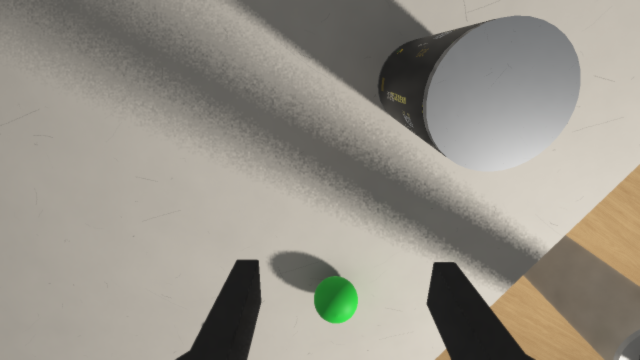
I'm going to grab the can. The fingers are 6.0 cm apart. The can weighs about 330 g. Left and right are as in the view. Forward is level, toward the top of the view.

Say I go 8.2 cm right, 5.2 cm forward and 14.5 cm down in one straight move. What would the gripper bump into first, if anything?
The can
